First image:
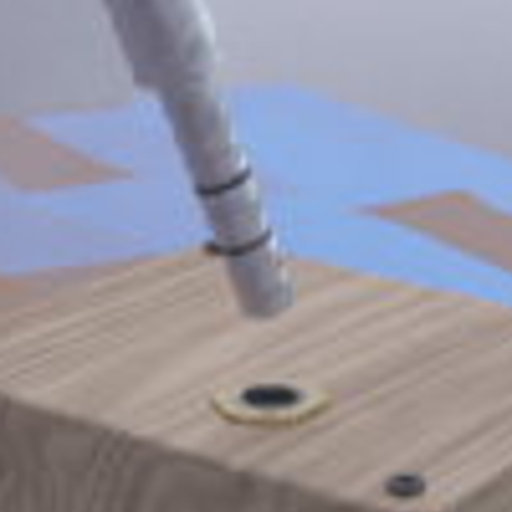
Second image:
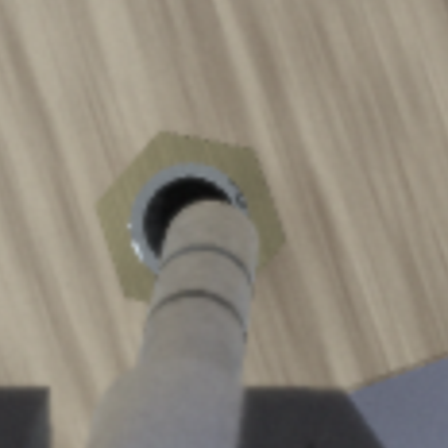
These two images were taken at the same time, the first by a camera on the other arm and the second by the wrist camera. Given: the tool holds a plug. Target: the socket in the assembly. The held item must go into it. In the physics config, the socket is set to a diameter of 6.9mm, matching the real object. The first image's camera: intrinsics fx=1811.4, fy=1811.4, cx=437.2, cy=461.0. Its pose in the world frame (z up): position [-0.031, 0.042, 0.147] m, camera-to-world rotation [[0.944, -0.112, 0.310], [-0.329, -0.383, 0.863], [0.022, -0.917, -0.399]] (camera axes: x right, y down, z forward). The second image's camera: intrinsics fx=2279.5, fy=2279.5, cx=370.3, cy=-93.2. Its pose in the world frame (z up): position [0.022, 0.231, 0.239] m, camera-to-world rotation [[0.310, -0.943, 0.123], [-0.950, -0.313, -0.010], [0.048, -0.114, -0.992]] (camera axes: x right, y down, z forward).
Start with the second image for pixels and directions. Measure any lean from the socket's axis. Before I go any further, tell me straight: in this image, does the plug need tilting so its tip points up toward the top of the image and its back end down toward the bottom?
No
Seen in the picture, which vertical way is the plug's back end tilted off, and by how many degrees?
Down, 20°
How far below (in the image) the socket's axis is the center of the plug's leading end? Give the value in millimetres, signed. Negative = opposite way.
0.8
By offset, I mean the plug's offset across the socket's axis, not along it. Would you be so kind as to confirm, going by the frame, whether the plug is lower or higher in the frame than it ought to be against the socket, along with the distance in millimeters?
Lower, 0.8 mm
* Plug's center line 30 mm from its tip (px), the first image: (178, 67)
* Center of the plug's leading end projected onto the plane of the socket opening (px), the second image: (216, 234)
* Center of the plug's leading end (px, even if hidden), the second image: (212, 239)
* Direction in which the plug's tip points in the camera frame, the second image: [0.00, -0.23, 0.97]
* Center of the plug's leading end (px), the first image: (271, 309)
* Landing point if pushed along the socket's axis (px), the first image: (272, 403)
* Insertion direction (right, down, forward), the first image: [-0.02, 0.92, 0.40]
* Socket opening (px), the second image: (189, 223)
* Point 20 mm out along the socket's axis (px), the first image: (266, 232)
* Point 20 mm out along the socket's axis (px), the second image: (180, 230)
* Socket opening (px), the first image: (269, 397)
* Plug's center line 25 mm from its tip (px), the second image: (183, 398)
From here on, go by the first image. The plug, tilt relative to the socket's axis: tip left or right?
Right
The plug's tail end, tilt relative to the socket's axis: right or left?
Left
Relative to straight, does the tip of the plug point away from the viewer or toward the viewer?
away
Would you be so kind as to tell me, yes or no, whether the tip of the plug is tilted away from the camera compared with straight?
Yes
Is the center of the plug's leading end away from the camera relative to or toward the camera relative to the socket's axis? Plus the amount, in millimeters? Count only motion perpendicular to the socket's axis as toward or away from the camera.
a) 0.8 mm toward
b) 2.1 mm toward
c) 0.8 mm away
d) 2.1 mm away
b
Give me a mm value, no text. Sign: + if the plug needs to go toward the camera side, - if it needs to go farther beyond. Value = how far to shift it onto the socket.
-2.1
